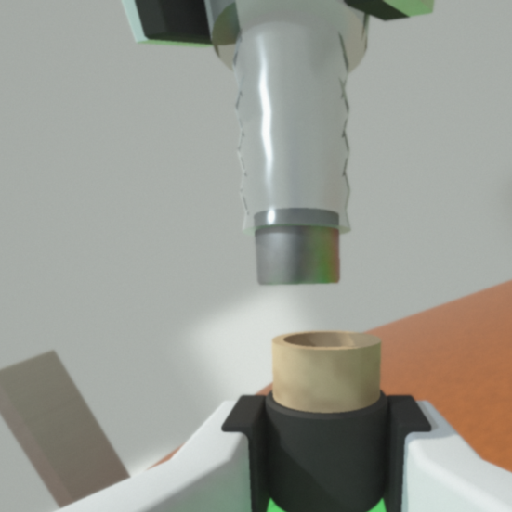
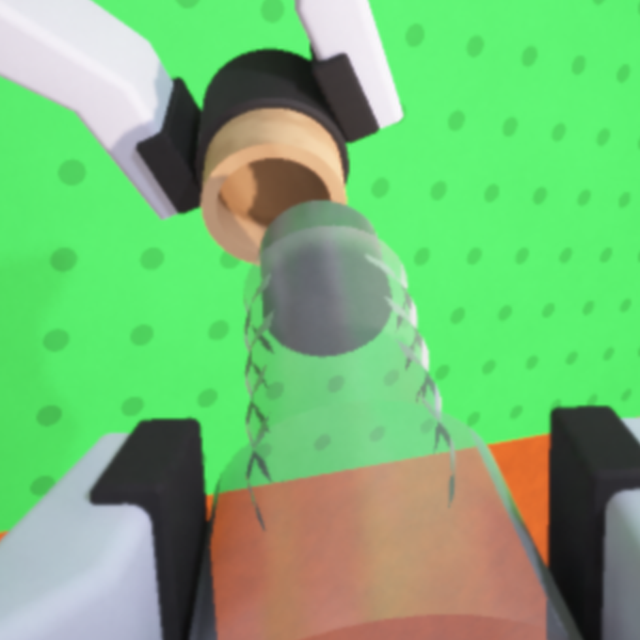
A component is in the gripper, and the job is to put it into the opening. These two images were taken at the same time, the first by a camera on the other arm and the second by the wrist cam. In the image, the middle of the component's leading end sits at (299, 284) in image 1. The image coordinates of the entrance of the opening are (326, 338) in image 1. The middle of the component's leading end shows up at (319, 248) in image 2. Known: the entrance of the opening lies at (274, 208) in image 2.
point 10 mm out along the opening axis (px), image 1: (326, 288)
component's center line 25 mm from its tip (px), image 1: (294, 153)
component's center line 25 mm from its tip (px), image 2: (337, 372)
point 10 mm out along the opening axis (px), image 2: (275, 246)
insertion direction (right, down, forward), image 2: [-0.10, -0.60, 0.79]
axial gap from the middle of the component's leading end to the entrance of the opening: 10.9 mm
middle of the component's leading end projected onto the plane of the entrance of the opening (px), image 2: (314, 206)
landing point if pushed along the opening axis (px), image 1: (299, 336)
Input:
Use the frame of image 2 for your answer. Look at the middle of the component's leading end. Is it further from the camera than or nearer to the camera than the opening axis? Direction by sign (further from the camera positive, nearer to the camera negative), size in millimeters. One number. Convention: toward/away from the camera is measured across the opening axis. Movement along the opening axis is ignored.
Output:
+0.1
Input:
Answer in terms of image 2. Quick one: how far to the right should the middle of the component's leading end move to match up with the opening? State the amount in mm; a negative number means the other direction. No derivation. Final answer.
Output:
-6.0
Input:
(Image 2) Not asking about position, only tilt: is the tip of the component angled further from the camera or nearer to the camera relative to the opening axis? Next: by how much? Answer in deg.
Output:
0°
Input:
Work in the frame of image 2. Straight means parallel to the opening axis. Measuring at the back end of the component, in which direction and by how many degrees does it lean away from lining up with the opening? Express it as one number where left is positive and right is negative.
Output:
-2°
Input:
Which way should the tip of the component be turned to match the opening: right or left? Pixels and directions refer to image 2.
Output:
Right
